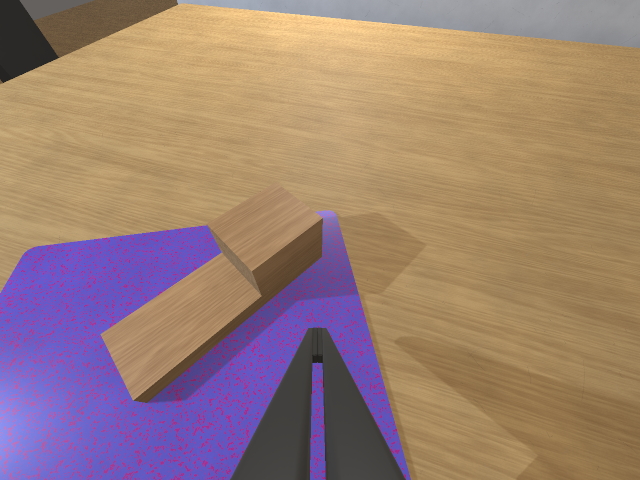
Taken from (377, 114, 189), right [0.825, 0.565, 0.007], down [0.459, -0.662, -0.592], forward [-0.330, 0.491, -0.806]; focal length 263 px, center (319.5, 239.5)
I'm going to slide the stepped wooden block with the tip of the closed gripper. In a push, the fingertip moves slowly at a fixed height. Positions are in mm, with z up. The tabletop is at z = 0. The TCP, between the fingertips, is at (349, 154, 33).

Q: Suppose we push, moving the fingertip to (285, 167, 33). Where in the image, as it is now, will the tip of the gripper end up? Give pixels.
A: (251, 262)

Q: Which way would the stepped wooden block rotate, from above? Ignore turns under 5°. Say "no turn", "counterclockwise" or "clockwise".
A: no turn

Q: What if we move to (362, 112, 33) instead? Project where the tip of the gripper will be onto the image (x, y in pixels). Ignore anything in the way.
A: (290, 418)
